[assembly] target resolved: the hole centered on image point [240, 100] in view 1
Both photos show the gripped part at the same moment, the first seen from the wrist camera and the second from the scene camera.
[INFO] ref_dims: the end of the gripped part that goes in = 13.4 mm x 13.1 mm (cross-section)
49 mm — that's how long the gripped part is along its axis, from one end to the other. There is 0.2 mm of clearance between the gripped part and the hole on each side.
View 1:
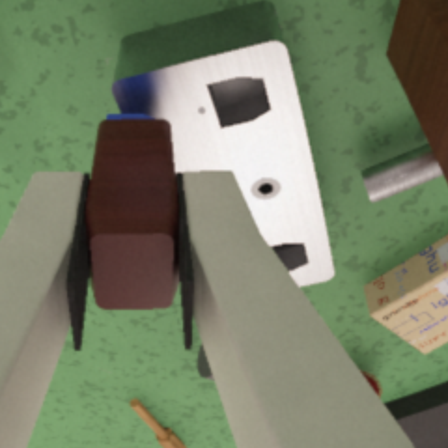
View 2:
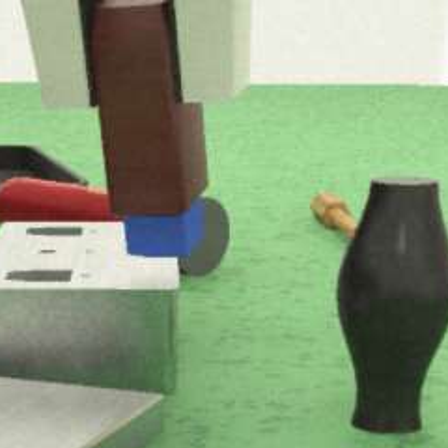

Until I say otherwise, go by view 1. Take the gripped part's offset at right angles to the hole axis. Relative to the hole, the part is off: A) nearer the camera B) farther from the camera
B
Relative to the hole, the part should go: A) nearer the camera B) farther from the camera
A
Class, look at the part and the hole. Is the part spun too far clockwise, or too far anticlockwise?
clockwise
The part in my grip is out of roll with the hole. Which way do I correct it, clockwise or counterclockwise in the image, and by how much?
Counterclockwise, by 17°.
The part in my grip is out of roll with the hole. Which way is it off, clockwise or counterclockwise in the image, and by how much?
Clockwise, by 17°.
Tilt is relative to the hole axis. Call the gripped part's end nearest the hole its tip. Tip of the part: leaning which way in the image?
Left
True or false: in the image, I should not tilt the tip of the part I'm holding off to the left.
True
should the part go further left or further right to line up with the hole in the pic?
further right
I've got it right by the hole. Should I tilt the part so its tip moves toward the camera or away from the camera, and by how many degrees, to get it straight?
Tip toward the camera, 11°
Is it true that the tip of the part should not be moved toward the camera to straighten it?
No
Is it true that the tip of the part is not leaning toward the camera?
Yes
